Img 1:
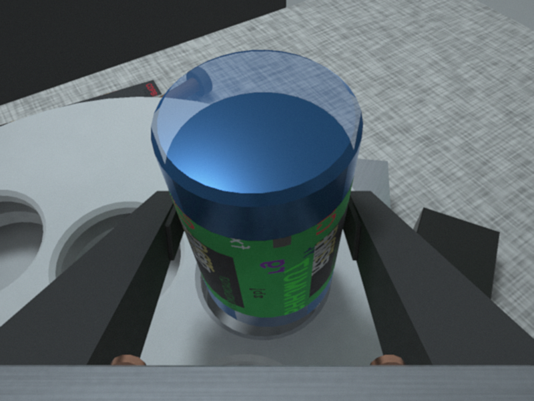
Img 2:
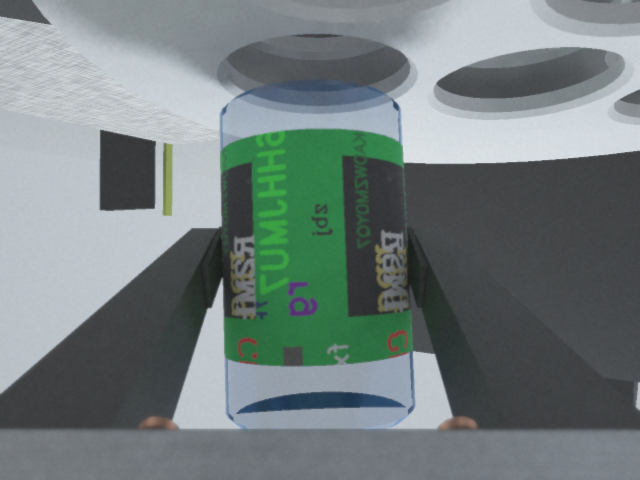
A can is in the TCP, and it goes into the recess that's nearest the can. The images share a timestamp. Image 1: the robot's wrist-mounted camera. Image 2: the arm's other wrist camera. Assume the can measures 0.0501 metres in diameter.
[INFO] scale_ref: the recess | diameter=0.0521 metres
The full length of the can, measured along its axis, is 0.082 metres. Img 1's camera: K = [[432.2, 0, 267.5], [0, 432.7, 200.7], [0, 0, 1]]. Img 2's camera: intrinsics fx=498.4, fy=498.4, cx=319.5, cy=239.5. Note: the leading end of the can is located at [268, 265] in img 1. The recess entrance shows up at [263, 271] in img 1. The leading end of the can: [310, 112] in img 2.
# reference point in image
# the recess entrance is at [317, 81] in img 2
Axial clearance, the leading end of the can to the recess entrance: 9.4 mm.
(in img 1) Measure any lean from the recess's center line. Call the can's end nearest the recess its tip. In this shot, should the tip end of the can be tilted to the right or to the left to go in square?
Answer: It should be tilted to the left.

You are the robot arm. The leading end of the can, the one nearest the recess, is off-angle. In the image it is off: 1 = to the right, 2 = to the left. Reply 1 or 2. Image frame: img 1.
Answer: 1
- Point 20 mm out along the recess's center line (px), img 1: [262, 248]

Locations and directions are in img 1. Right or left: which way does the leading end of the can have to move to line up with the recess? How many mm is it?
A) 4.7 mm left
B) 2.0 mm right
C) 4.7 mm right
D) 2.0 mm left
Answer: D
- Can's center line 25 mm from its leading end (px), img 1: [265, 233]
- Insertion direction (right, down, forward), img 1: [0.00, 0.56, 0.83]

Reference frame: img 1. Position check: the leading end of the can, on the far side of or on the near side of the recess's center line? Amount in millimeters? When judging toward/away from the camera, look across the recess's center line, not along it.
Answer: 1.7 mm to the near side

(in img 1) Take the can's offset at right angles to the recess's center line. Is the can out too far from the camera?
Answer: No
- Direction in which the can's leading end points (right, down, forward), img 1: [0.04, 0.56, 0.83]
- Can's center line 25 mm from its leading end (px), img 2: [313, 200]
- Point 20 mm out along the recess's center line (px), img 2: [317, 150]
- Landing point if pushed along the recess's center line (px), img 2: [310, 79]
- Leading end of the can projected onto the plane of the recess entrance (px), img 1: [268, 275]

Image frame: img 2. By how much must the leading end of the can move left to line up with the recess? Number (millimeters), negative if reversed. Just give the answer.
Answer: -2.1

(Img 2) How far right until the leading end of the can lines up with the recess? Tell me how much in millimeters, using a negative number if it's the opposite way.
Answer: 2.1
